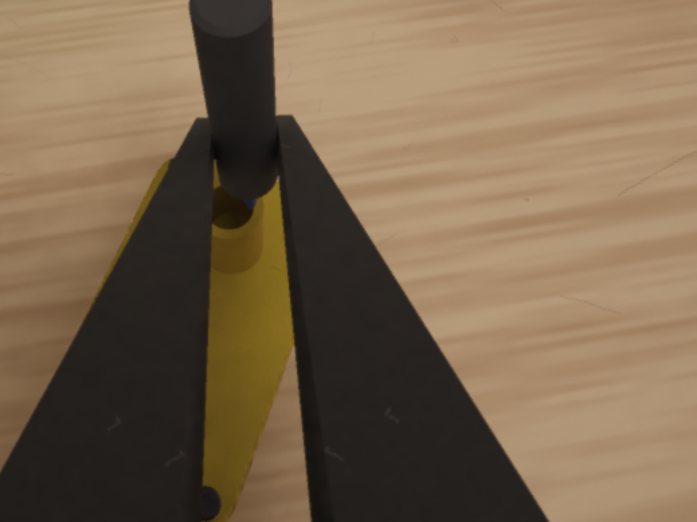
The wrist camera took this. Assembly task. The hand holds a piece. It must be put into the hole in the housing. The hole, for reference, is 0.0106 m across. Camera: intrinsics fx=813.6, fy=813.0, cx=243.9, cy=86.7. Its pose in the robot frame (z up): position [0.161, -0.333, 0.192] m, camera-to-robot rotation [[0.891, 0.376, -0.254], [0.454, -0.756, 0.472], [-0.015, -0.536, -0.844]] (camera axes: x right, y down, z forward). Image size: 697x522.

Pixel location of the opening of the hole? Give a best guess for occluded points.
[229, 206]

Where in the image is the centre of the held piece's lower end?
[251, 206]

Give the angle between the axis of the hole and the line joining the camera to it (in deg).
24°

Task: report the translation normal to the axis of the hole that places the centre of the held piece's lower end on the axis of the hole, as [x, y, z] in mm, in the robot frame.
[-4.3, -2.0, 0.0]

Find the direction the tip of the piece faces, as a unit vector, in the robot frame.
[0.03, 0.02, -1.00]

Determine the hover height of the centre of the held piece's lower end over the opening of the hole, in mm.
0.2 mm

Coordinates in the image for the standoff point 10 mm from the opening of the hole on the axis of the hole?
[227, 186]

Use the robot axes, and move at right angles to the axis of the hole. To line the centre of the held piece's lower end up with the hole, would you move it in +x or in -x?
-x

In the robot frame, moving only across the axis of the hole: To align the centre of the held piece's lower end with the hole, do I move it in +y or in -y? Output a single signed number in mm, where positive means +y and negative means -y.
-2.0

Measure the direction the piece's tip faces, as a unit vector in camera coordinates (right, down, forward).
[0.05, 0.53, 0.84]

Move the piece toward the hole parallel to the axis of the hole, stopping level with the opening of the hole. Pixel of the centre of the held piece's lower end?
[251, 206]

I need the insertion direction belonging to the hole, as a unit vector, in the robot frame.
[0.00, 0.00, -1.00]
